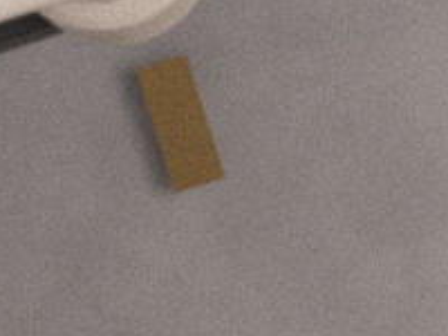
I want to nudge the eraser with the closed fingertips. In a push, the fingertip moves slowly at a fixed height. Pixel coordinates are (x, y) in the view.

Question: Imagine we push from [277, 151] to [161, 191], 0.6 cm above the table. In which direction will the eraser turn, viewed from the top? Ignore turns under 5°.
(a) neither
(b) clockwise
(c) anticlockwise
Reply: b
